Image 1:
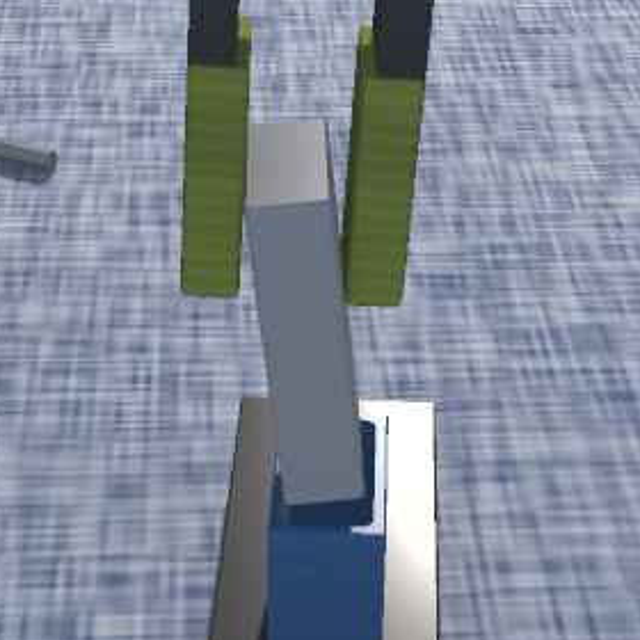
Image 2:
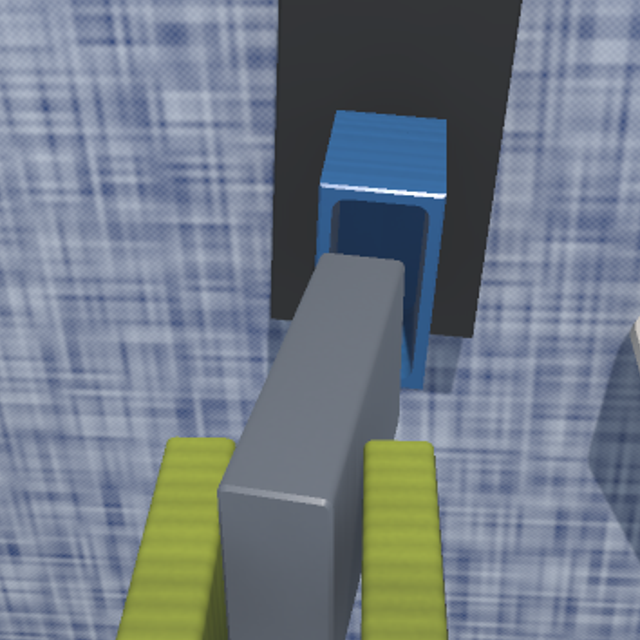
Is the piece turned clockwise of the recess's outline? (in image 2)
No.

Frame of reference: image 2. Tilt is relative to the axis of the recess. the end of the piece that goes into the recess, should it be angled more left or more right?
left

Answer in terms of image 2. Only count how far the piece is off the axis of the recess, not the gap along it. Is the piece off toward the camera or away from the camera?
away from the camera

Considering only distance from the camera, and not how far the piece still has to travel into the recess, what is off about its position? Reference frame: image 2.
It is too far from the camera

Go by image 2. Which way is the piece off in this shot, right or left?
It's off to the left.

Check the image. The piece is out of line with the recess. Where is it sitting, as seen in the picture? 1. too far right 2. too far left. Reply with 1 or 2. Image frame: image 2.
2

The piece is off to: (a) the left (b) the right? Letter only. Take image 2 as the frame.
a
